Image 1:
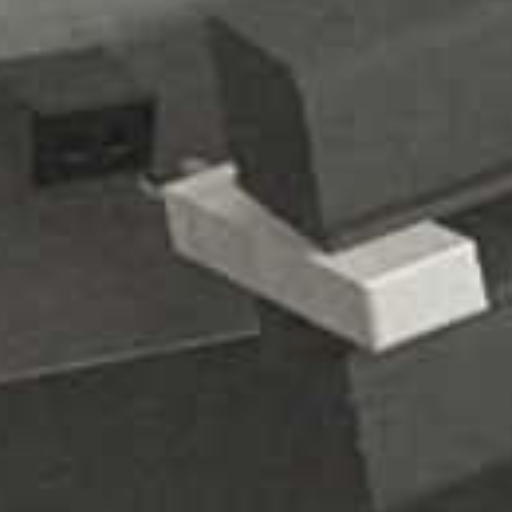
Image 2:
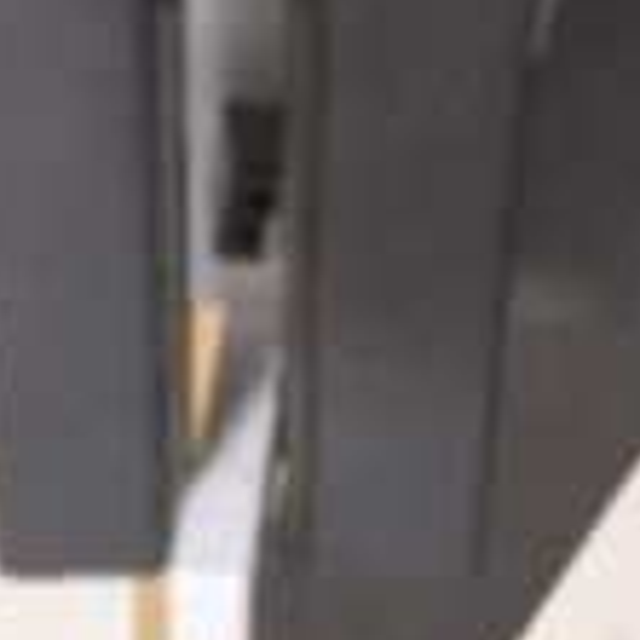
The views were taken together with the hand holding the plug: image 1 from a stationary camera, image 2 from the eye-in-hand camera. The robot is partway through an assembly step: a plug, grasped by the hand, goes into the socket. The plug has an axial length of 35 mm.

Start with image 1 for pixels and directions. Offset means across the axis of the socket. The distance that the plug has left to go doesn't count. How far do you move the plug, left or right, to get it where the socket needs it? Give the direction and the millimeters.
2.1 mm left

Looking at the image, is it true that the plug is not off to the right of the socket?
No

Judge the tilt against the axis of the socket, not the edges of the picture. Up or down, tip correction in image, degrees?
Up 10°

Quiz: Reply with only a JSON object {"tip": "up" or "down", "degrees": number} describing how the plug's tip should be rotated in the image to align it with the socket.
{"tip": "up", "degrees": 10}

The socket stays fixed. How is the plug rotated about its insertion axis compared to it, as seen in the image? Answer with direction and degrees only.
counterclockwise 11 degrees

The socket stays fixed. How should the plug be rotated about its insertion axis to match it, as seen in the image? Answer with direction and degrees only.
clockwise 11 degrees

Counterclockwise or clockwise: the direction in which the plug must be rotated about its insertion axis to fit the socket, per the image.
clockwise
